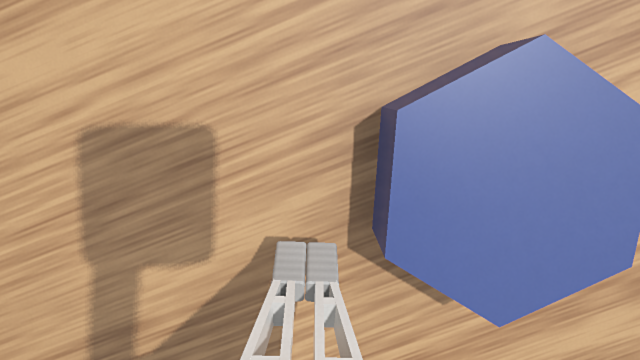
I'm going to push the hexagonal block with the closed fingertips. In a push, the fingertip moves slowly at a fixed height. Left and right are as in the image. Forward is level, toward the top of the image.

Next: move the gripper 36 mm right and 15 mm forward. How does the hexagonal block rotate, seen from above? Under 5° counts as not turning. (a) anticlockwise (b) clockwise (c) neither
c

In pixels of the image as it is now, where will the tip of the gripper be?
(433, 201)

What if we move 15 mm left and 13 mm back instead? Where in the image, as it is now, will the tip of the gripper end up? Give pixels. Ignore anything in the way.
(255, 292)
